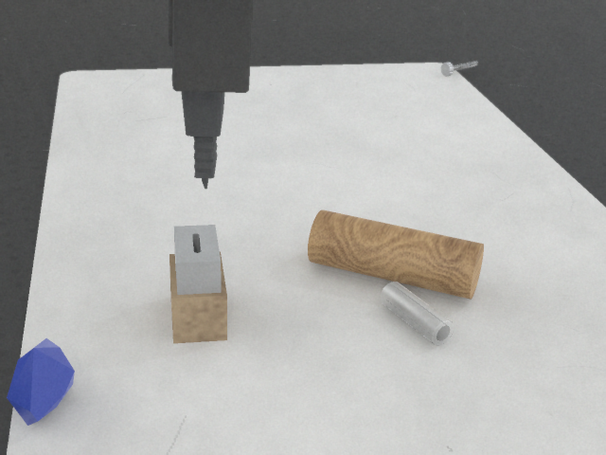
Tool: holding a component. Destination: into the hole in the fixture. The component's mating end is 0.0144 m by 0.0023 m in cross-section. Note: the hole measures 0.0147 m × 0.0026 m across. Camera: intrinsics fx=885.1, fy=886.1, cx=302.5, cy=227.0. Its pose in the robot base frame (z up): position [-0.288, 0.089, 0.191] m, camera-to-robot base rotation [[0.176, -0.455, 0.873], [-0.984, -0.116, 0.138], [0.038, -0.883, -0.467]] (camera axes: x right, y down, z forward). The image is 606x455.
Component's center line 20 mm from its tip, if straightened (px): (205, 133)
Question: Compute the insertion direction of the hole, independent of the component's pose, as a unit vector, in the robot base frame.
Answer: [0.00, 0.00, -1.00]
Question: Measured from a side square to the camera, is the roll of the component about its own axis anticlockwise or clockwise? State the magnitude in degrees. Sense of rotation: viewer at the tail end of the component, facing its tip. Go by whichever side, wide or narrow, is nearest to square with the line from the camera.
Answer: 4° clockwise
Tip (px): (206, 185)
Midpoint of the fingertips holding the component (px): (205, 64)
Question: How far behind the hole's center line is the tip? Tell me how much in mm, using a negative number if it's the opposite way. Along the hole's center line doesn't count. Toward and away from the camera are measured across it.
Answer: 3.9
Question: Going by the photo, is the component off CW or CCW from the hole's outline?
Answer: It's off 7° CW.
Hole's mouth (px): (196, 243)
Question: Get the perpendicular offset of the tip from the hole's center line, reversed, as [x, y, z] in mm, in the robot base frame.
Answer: [-4.8, 2.6, 0.0]
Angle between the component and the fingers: 2°
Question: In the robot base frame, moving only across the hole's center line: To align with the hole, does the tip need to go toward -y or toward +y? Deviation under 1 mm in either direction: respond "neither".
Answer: +y
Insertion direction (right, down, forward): [-0.04, 0.88, 0.47]
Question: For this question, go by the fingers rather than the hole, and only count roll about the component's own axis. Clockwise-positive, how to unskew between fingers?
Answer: -7°
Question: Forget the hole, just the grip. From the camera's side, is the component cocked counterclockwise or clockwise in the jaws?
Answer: clockwise
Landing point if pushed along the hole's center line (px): (207, 237)
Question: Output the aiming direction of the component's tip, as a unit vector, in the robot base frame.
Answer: [0.00, 0.00, -1.00]
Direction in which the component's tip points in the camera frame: [-0.04, 0.88, 0.47]
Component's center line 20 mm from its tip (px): (205, 133)
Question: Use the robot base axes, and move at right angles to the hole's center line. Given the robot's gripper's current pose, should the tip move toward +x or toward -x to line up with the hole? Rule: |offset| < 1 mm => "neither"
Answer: -x
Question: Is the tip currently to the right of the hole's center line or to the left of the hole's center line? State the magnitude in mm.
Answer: 3.9 mm right
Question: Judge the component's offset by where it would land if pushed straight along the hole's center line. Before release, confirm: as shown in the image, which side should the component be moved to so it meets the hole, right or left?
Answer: Left
